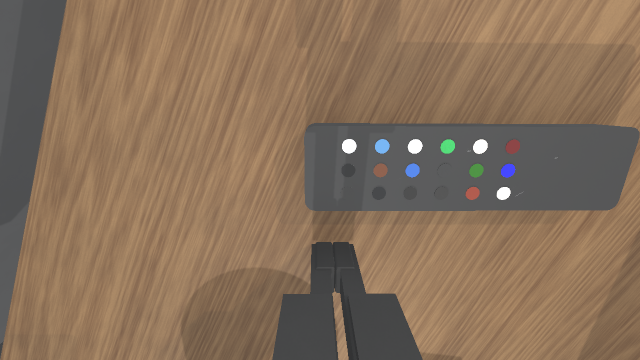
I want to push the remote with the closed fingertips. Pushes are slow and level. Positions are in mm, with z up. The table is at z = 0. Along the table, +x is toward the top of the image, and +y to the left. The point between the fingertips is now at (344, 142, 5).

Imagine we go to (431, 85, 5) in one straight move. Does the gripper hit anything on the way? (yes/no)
yes
